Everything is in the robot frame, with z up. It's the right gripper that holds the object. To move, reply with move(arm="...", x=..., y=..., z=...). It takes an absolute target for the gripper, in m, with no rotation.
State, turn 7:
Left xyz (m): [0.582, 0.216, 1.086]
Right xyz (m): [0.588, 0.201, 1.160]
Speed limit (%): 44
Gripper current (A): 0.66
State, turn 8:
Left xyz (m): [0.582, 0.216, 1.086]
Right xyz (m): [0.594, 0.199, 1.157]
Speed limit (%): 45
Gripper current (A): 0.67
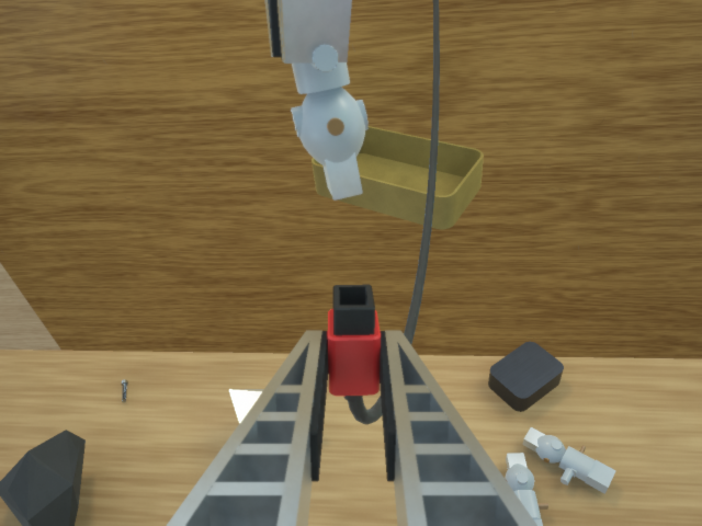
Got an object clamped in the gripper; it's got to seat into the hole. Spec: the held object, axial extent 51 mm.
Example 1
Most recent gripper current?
0.67 A
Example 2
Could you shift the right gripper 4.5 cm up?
move(arm="right", x=0.594, y=0.199, z=1.202)
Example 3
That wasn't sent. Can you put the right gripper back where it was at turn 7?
move(arm="right", x=0.588, y=0.201, z=1.160)
